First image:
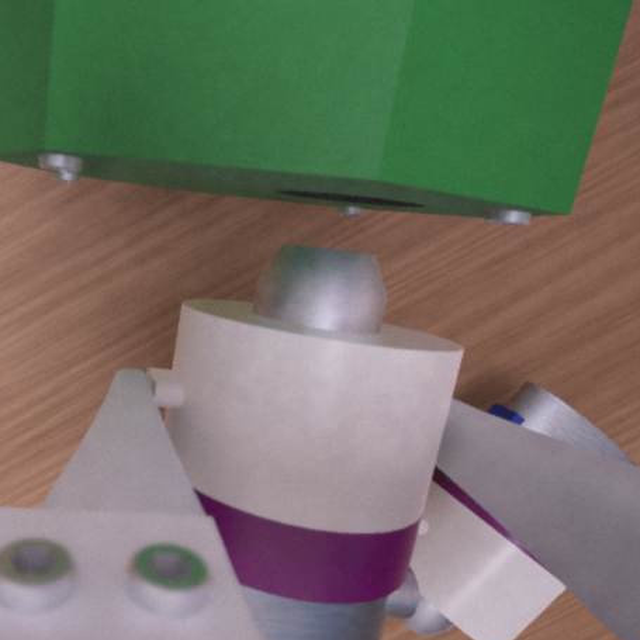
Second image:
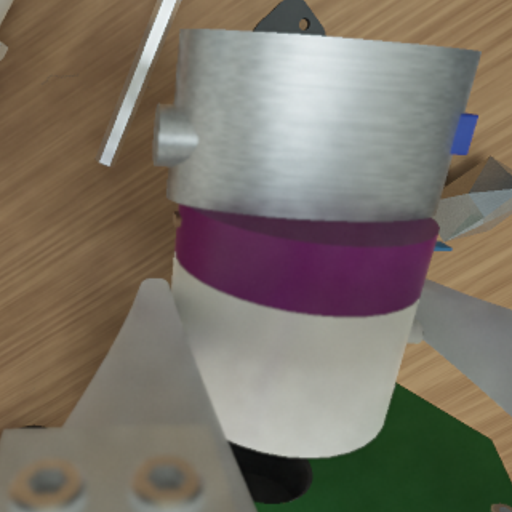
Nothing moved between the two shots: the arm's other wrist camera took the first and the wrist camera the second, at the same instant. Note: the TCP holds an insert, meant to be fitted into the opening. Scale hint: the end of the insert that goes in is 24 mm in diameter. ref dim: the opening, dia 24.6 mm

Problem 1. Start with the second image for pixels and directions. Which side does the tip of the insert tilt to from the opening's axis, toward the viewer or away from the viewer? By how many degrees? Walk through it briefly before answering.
If it were straight, the insert would be seen about 55° from end-on
It's seen about 52° from end-on
Its rear end leans 55 - 52 = 3° toward the viewer, so its tip points away from the viewer
Final answer: away, 3°
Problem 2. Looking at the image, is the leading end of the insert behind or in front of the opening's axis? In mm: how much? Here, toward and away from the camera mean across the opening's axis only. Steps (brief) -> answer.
The second image: tip at [261, 425], opening at [258, 463]
The first image: tip at [328, 249], opening at [346, 198]
Let g be the gap along the axis, d the offset away from the second image's camera, and s the offset to the right in the second image
s ≈ -0.4 mm
In the second image it looks 8.9 mm out along the axis: 0.78 g + 0.63 d = 8.9
In the first image it looks 9.5 mm out along the axis: 1.0 g + 0.03 d - 0.03 s = 9.5
Solving: g = 9.4 mm, d = 2.5 mm
Final answer: behind, 2.5 mm
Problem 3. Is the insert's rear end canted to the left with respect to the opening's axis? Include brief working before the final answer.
Tip at [261, 425]
50 mm back along its center line: [296, 238]
If it were straight, that would be at [287, 235]
The difference has a component of 9.2 px to the right
At about 4.74 px/mm, that's 9.2 / 4.74 = 1.9 mm
Its rear end leans asin(1.9 / 50) = 2° that way, so its tip points to the left
Final answer: no
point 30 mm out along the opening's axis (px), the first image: [315, 356]
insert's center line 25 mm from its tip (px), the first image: [303, 375]
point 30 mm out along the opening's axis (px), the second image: [272, 358]
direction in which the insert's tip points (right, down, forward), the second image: [-0.07, 0.93, 0.36]
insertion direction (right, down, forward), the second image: [-0.04, 0.95, 0.32]
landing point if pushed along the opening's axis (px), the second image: [257, 456]
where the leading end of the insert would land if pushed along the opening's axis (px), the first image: [338, 198]
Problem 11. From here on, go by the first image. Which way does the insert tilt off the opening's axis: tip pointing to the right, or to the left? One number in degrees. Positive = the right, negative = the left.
0
